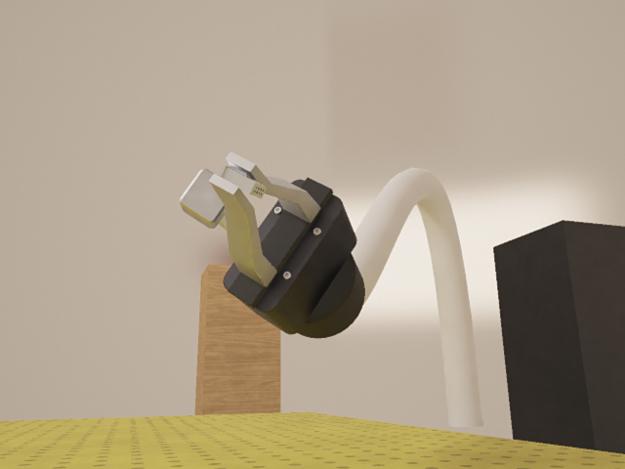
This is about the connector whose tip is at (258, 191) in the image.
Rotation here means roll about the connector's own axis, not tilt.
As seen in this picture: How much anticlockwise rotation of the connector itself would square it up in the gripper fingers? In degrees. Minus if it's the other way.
-19

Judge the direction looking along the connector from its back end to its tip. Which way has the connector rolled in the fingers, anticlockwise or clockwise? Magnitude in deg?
clockwise, 19°
